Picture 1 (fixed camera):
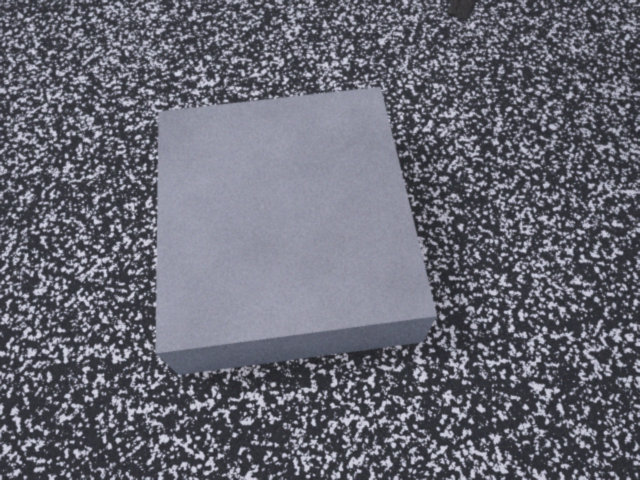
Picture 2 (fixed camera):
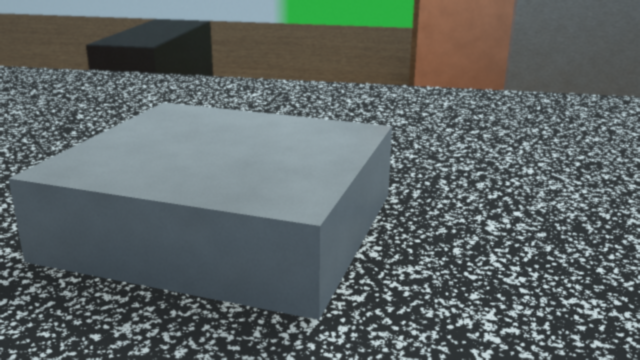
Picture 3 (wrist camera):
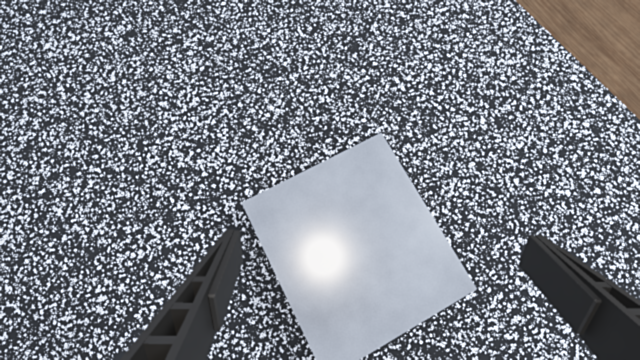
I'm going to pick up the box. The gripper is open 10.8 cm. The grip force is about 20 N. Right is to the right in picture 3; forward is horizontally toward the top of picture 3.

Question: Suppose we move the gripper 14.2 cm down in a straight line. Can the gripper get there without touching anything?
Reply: No.
